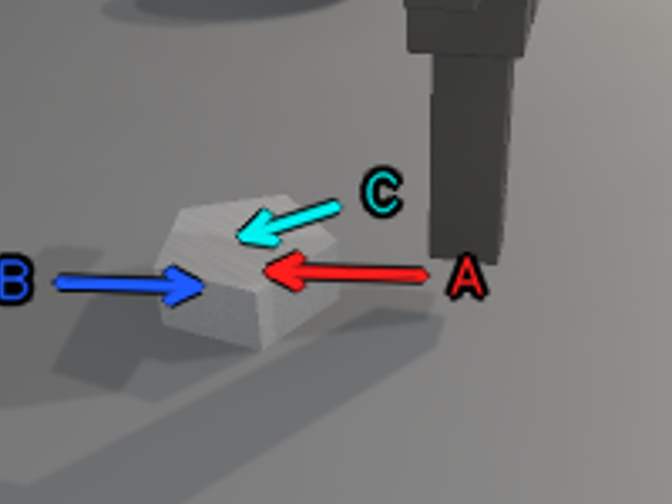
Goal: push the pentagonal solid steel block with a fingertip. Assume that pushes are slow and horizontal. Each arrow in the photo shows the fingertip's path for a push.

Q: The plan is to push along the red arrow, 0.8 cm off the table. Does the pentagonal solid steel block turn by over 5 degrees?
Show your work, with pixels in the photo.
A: The push goes from [421, 275] to [271, 271].
In the photo, it goes mostly left.
The center of mass is at [245, 267]. Projected to the push's height, it's at [246, 271].
The push's line passes through the center of mass.
Pushing left, through the center of mass, slides it with almost no turn.
Answer: No
